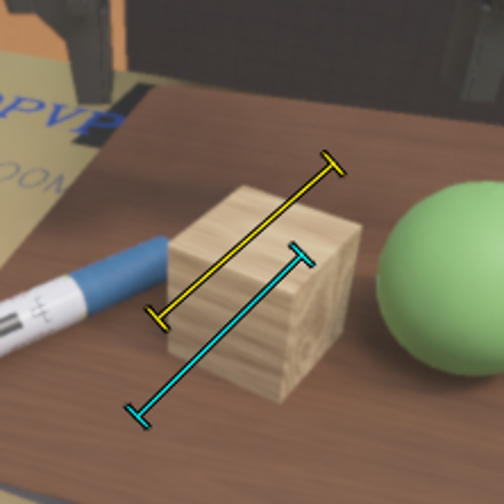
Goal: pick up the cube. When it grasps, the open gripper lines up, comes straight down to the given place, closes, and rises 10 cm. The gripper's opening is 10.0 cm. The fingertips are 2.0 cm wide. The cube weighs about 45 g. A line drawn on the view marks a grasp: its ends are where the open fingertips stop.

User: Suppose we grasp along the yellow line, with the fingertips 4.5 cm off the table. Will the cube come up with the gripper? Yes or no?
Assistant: No
